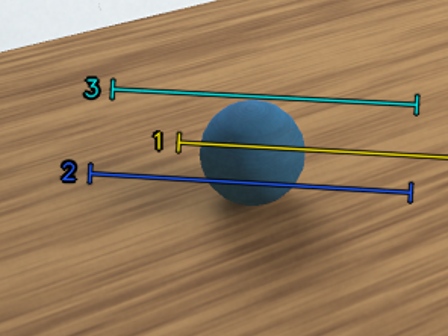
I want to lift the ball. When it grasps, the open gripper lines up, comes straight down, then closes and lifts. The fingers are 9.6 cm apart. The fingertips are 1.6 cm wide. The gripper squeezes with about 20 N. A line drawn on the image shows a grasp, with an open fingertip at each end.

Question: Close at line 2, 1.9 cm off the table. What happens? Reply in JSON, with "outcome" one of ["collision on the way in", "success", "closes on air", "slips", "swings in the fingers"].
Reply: {"outcome": "slips"}
